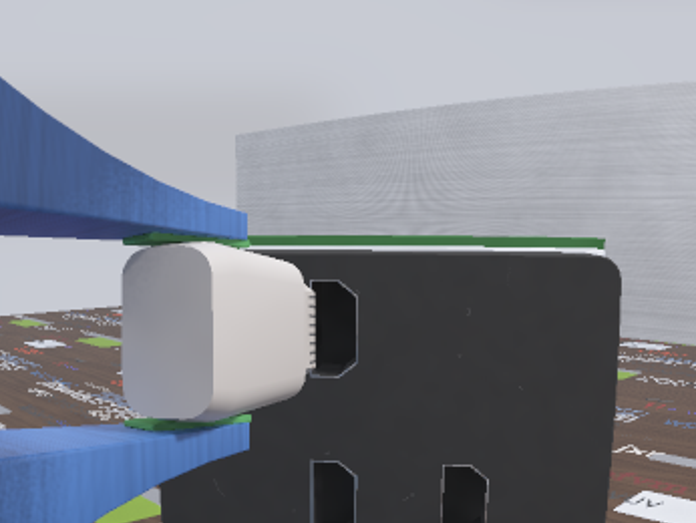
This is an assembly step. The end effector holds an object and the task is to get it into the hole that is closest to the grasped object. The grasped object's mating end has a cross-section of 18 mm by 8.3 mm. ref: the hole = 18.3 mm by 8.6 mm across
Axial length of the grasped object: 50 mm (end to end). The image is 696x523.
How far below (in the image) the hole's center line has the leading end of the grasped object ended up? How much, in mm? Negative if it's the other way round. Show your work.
Tip at [291, 329], hole at [333, 329]
Gap along the axis ≈ 18.5 mm
Pushed straight in, it lands at [309, 317]
Its miss has a component of 11.5 px up in the image
Scale that way ≈ 5.15 px/mm
Offset = 11.5 / 5.15 = 2.2 mm
So: -2.2

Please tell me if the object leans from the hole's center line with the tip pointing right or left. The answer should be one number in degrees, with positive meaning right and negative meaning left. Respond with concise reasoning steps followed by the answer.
Tip at [291, 329]
30 mm back along its center line: [228, 331]
If it were straight, that would be at [250, 359]
The difference has a component of 21.4 px left
At about 7.23 px/mm, that's 21.4 / 7.23 = 3.0 mm
Its tail end leans asin(3.0 / 30) = 6° that way, so its tip points right
So: 6

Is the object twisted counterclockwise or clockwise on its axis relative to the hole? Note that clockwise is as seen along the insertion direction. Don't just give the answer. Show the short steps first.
Across its tip, its midline runs from [291, 277] to [292, 382]
Matched to the hole, that would run from [293, 277] to [290, 382]
So it's rolled about 2° counterclockwise
So: Counterclockwise

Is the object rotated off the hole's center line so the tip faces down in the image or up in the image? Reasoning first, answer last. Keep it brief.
Tip at [291, 329]
30 mm back along its center line: [228, 331]
If it were straight, that would be at [250, 359]
The difference has a component of 27.1 px up in the image
At about 7.39 px/mm, that's 27.1 / 7.39 = 3.7 mm
Its tail end leans asin(3.7 / 30) = 7° that way, so its tip points down in the image
So: Down

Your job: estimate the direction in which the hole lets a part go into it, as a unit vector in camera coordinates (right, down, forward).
[0.16, -0.11, 0.98]

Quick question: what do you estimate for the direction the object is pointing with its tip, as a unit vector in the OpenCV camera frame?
[0.26, 0.02, 0.97]

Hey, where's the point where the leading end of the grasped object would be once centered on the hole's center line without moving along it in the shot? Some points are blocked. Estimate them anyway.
[319, 343]
